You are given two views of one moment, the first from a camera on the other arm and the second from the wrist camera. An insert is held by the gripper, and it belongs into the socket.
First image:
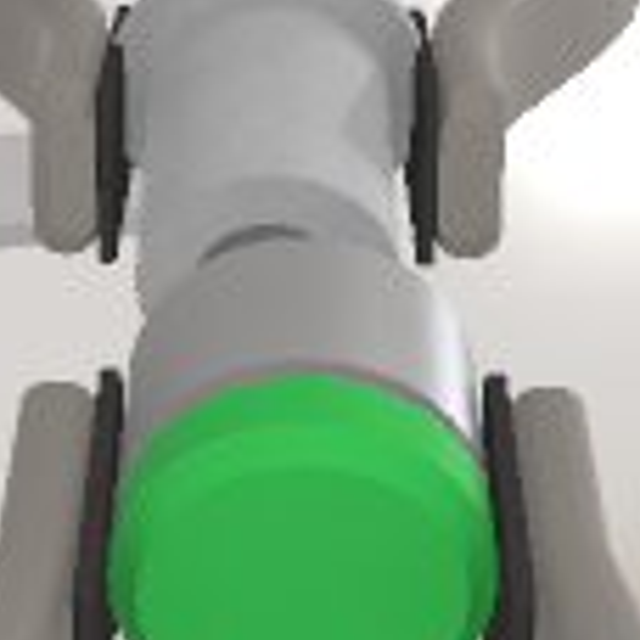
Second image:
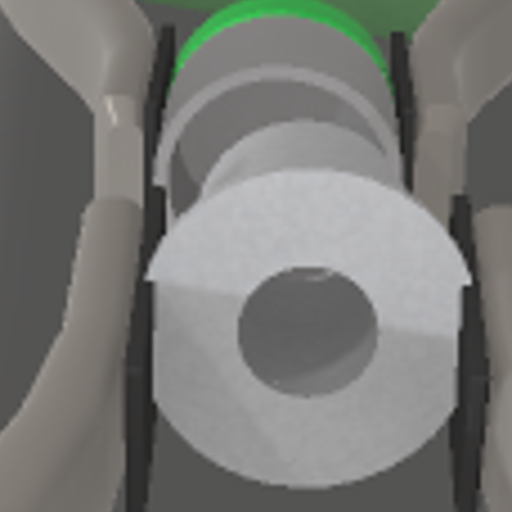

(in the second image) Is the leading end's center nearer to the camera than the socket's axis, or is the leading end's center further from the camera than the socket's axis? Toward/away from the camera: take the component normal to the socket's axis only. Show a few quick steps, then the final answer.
The second image: leading end at [303, 225], socket at [278, 183]
The first image: leading end at [268, 284], socket at [301, 387]
Let g be the gap along the axis, d the offset away from the second image's camera, and s the offset to the right in the second image
s ≈ 2.4 mm
In the second image it looks 3.6 mm out along the axis: 0.39 g + 0.92 d - 0.01 s = 3.6
In the first image it looks 7.5 mm out along the axis: 0.54 g - 0.84 d + 0.03 s = 7.5
Solving: g = 12.0 mm, d = -1.1 mm
Final answer: Nearer

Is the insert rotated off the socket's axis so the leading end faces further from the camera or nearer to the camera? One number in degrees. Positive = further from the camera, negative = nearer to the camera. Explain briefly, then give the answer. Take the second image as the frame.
Leading end at [303, 225]
20 mm back along its center line: [306, 300]
If it were straight, that would be at [302, 325]
The difference has a component of 24.8 px nearer to the camera
At about 11.17 px/mm, that's 24.8 / 11.17 = 2.2 mm
Its tail end leans asin(2.2 / 20) = 6° that way, so its leading end points further from the camera
Final answer: 6
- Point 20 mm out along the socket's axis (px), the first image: [300, 243]
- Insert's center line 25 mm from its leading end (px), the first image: [268, 98]
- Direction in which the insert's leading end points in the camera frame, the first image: [-0.01, 0.43, -0.90]
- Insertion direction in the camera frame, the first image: [-0.02, 0.33, -0.94]
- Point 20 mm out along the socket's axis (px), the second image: [275, 273]
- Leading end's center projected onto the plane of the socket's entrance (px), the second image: [303, 173]
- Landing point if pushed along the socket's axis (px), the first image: [266, 373]

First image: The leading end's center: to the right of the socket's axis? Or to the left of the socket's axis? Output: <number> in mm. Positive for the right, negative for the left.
-2.4

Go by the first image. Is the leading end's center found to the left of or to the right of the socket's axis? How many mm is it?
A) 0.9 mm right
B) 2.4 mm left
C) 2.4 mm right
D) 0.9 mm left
B

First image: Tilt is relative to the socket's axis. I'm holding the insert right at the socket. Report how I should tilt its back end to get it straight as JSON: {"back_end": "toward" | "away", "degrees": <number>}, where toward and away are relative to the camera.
{"back_end": "away", "degrees": 6}

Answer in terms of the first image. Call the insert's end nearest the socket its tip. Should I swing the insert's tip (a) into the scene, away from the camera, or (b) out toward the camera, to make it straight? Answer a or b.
b
